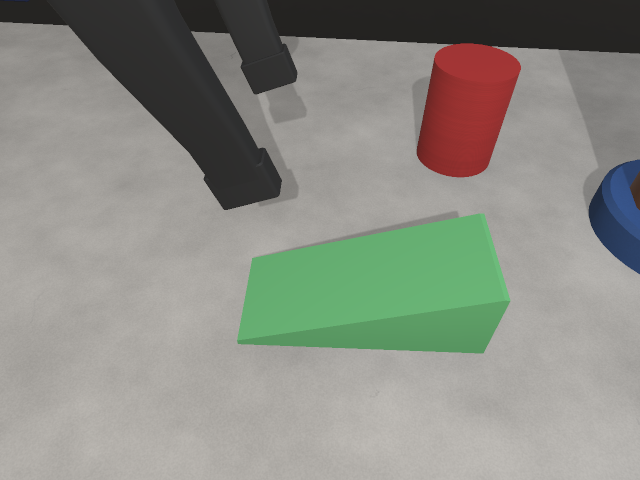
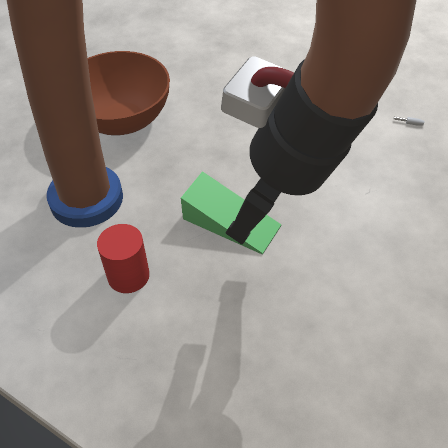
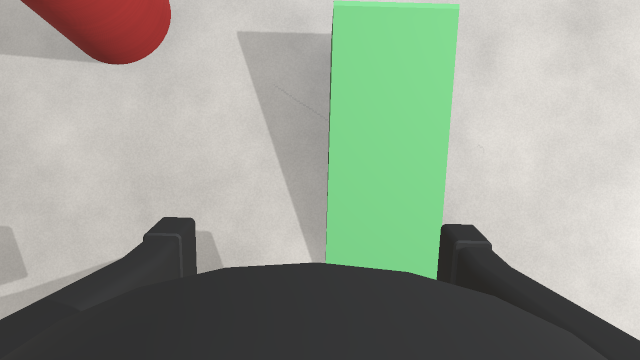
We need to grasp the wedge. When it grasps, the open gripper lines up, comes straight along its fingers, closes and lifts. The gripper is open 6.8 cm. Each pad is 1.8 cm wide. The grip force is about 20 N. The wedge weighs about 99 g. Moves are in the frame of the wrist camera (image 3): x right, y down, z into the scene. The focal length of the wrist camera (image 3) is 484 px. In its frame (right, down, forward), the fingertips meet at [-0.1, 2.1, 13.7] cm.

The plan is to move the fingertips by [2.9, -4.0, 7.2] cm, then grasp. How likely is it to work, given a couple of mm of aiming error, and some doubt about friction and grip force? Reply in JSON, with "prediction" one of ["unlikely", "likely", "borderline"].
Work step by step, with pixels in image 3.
Open fingertips: [306, 135] and [464, 139]
Their height above the table: 0.9 cm
Way in: clear.
The fingers overlap it by 1.4 cm from their tips.
Width at the pads: 4.7 cm
Once gripped, the pads press on it head-on.
Weight: about 99 g
Center of mass: [386, 117]
The pads can hold that.
Answer: {"prediction": "likely"}

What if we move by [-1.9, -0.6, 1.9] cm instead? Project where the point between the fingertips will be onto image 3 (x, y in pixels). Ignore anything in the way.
[259, 227]

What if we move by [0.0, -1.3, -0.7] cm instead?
[317, 211]

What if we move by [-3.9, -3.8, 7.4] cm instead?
[227, 143]

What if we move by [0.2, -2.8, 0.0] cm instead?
[325, 157]

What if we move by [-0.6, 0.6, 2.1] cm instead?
[298, 265]

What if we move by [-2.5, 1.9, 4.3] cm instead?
[251, 288]
